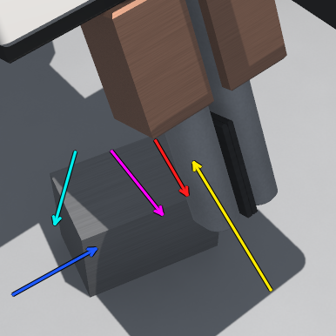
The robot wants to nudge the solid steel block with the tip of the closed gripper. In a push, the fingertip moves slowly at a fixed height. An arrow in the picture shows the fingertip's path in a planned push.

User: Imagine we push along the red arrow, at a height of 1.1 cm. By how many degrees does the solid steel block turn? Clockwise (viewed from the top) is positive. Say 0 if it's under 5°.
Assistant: 29
